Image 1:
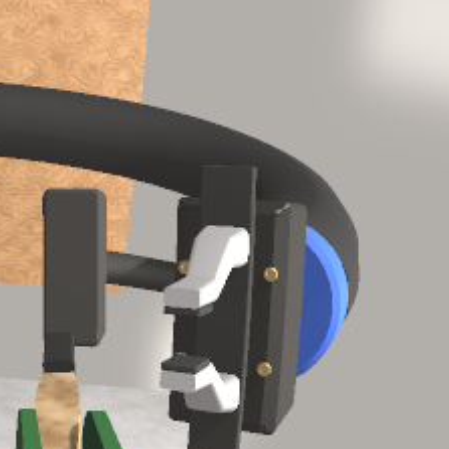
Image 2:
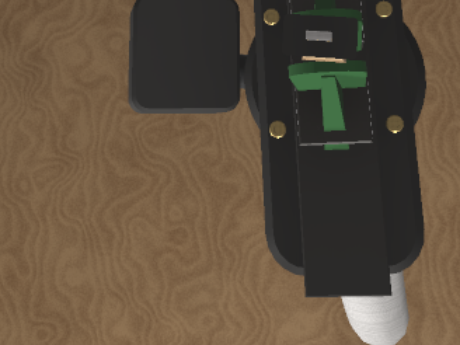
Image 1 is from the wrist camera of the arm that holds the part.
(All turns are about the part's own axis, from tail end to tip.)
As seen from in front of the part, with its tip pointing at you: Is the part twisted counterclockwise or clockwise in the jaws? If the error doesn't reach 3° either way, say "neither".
Clockwise
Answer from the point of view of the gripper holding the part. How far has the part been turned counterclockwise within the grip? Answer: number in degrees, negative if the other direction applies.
7.4
